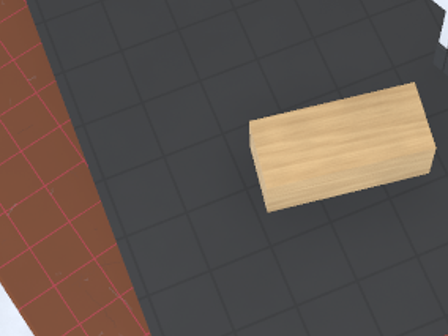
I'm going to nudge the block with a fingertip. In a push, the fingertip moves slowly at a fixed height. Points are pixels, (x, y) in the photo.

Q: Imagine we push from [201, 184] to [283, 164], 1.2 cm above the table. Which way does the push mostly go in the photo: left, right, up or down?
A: right

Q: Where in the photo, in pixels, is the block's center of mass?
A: [340, 147]

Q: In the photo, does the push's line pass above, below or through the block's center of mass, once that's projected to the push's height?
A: Through it

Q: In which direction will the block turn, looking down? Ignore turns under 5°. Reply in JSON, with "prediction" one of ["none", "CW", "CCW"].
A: {"prediction": "none"}
